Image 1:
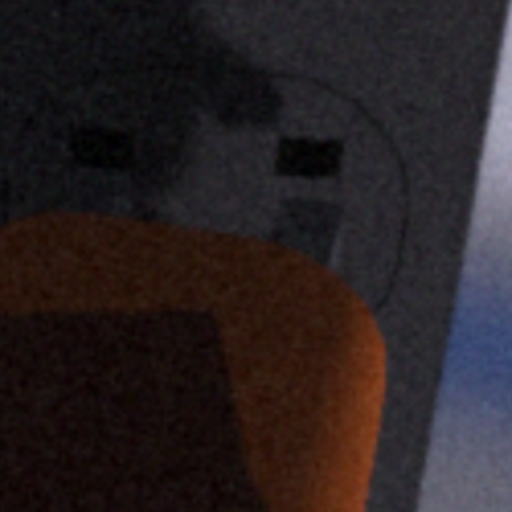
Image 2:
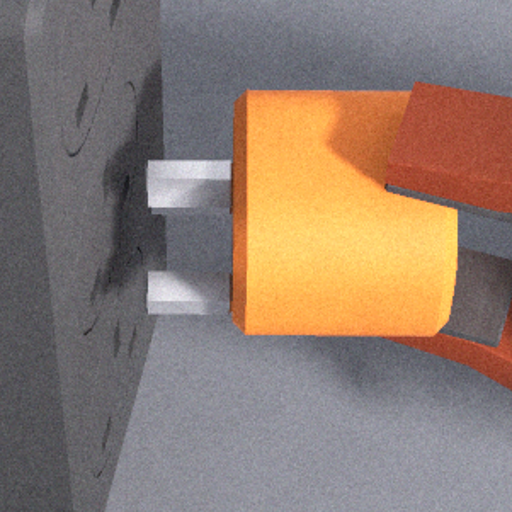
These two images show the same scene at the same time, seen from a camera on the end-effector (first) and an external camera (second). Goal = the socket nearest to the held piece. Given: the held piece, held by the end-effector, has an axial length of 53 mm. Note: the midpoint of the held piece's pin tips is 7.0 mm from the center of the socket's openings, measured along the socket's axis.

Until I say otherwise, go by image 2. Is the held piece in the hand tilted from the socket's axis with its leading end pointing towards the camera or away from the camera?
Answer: Towards
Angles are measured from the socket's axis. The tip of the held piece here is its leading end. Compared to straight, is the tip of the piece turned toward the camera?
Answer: Yes
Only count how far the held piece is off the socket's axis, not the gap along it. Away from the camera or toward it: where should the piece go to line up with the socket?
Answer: Away from it
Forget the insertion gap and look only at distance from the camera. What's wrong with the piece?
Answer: Too close to the camera.
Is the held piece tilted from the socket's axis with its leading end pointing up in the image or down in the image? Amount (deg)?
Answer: 9 degrees down
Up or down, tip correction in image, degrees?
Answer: Up 9°
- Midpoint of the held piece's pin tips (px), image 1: (202, 275)
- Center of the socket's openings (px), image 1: (201, 229)
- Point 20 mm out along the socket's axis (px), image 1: (196, 337)
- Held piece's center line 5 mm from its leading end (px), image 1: (191, 301)
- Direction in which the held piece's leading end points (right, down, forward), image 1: [0.28, -0.55, 0.78]
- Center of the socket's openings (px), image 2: (108, 207)
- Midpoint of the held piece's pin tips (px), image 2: (146, 210)
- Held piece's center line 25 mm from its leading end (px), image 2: (287, 211)
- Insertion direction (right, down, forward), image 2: [-0.98, -0.16, 0.11]
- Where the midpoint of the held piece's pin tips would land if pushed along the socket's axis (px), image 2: (107, 203)
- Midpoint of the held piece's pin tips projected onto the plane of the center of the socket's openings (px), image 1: (203, 240)
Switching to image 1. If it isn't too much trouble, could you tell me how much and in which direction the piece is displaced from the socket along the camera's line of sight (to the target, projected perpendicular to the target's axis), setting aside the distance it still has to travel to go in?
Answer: 1 mm away from the camera
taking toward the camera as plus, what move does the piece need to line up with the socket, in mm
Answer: +1 mm
